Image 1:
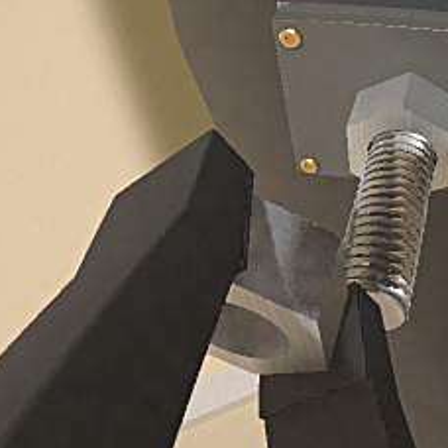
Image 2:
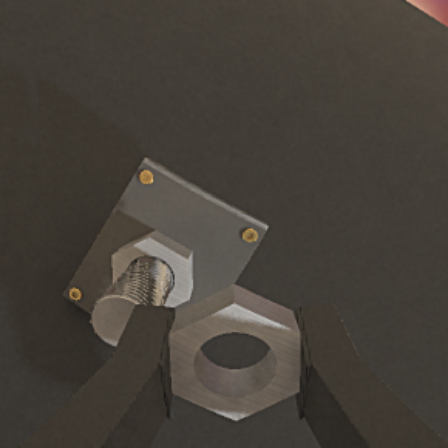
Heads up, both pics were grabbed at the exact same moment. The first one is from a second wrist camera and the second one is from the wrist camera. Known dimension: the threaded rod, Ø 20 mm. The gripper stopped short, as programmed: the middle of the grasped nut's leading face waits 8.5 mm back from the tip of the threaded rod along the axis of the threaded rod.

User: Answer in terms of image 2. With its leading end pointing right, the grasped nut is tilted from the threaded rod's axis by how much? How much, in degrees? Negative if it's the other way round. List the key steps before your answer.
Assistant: Leading end at (235, 340)
10 mm back along its center line: (235, 354)
If it were straight, that would be at (235, 354)
The difference has a component of 0.1 px right
At about 3.8 px/mm, that's 0.1 / 3.8 = 0.0 mm
Its rear end leans asin(0.0 / 10) = 0° that way
So: 0
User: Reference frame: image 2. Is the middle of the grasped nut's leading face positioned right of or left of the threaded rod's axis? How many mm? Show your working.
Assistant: Leading end at (235, 340), threaded rod at (119, 322)
Gap along the axis ≈ 8.5 mm
Pushed straight on, it lands at (235, 329)
Its miss has a component of 111.9 px right
Scale that way ≈ 3.34 px/mm
Offset = 111.9 / 3.34 = 33.5 mm
So: 33.5 mm right
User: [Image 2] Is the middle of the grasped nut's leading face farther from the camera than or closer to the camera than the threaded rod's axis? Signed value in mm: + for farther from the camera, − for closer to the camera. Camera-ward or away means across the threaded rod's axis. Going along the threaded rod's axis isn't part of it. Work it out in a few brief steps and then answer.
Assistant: Image 2: leading end at (235, 340), threaded rod at (119, 322)
Image 1: leading end at (263, 254), threaded rod at (366, 311)
Let g be the gap along the axis, d the offset away from image 2's camera, and s the offset to the right in image 2
s ≈ 33.5 mm
In image 2 it looks -12.0 mm out along the axis: 0.45 g + 0.86 d - 0.22 s = -12.0
In image 1 it looks -6.0 mm out along the axis: 0.87 g - 0.18 d - 0.45 s = -6.0
Solving: g = 8.4 mm, d = -9.8 mm
So: -9.8
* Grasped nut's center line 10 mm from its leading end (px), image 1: (246, 297)
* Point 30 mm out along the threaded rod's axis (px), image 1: (337, 431)
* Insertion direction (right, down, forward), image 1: [0.22, -0.75, 0.62]
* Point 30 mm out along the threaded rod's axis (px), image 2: (91, 363)
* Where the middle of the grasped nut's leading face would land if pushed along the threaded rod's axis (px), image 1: (276, 219)
